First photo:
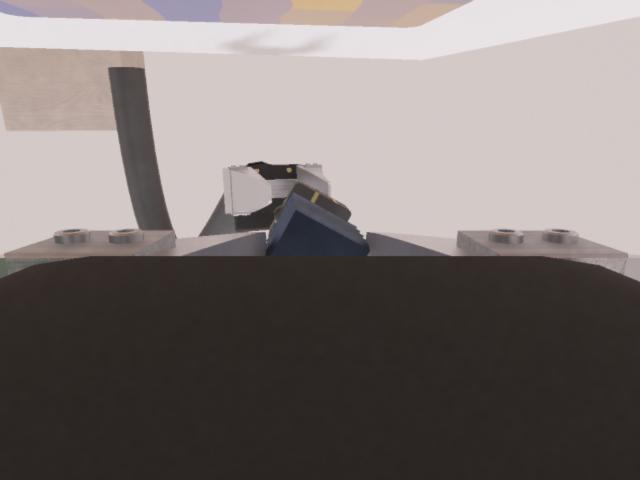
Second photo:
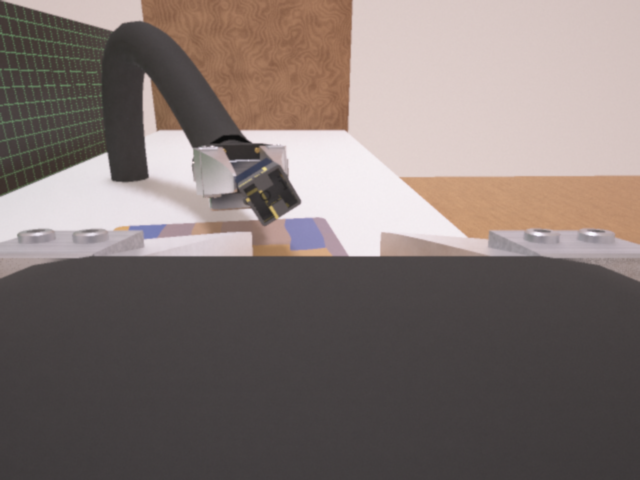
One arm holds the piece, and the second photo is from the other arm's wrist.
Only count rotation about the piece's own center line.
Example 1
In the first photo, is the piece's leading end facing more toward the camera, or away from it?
Away
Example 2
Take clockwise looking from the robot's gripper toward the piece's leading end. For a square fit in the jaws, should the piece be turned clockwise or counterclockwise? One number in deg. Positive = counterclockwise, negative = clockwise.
+29
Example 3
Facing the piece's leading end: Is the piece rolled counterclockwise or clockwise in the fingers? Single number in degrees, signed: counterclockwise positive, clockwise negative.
+29
